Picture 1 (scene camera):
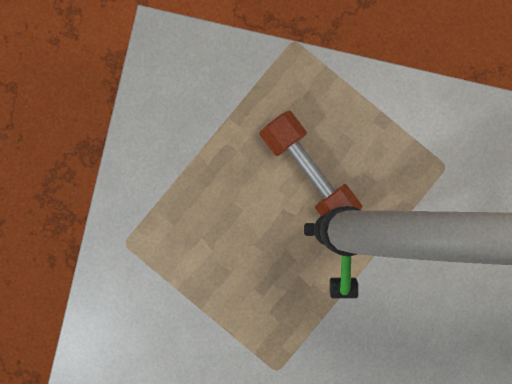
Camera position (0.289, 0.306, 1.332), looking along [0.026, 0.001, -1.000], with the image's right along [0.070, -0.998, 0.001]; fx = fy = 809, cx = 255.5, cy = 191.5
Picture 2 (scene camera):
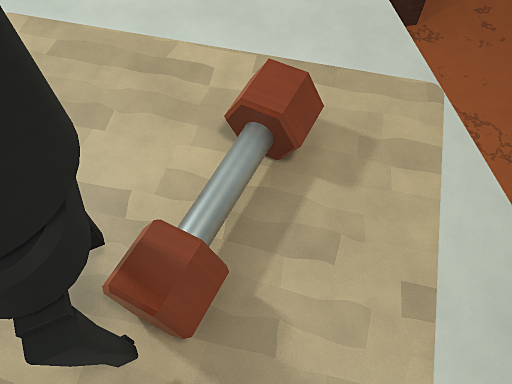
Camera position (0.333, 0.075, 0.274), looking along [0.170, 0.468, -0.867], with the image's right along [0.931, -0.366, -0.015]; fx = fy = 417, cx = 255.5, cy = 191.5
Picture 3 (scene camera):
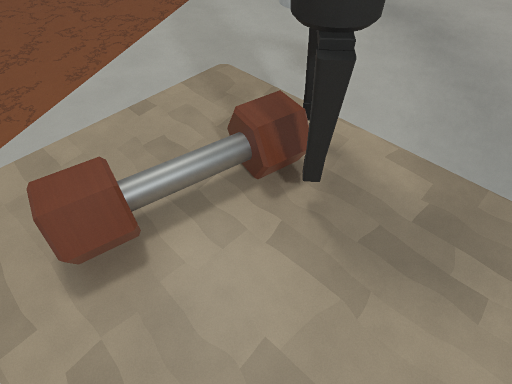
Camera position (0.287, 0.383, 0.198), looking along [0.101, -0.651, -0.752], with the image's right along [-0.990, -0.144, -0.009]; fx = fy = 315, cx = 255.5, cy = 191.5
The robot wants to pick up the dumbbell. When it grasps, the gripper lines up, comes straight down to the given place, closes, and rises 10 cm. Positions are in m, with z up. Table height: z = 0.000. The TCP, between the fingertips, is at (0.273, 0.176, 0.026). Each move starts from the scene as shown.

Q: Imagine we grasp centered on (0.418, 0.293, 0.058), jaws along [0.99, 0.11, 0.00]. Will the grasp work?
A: No.

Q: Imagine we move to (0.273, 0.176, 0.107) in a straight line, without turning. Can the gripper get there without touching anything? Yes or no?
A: Yes

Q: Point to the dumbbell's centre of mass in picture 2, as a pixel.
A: (226, 185)
